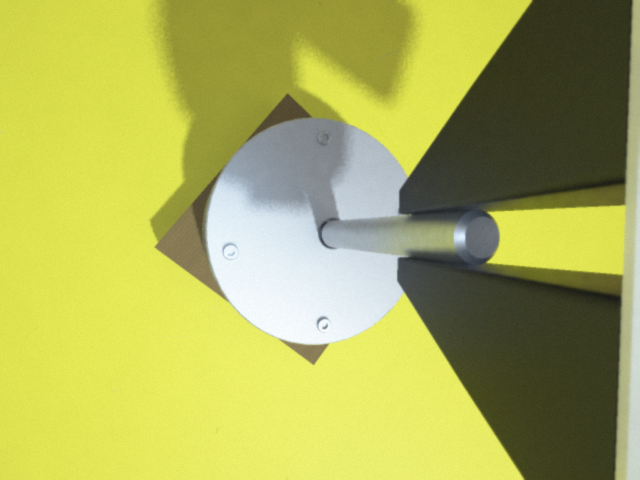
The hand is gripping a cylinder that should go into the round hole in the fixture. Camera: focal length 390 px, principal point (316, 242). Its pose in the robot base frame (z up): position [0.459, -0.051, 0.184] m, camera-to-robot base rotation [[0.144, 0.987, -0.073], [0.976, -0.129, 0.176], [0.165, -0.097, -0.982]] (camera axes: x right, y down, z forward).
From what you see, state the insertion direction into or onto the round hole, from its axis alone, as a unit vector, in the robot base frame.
[-0.14, -0.14, -0.98]
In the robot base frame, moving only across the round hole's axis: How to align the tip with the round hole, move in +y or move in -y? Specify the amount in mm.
+y, 1.1 mm
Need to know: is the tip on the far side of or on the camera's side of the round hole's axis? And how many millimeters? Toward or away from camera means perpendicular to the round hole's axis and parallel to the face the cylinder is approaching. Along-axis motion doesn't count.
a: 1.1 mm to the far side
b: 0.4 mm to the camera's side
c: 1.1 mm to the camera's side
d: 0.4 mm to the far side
c
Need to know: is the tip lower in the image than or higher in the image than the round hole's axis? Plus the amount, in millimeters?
Lower, 0.2 mm
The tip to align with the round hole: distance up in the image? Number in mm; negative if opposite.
0.2
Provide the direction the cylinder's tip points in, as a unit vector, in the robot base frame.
[-0.14, -0.11, -0.98]
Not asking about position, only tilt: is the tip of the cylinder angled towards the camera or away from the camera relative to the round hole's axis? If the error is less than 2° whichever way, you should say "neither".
neither
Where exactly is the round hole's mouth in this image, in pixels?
(333, 233)
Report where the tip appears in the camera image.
(333, 234)
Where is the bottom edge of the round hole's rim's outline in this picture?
(332, 247)
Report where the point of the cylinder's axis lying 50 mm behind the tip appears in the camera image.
(399, 235)
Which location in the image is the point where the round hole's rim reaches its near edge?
(319, 233)
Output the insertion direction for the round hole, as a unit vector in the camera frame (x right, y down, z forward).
[-0.31, -0.03, 0.95]
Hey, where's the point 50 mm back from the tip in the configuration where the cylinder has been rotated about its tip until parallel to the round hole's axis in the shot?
(404, 235)
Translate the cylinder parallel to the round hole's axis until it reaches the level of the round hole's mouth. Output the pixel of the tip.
(330, 234)
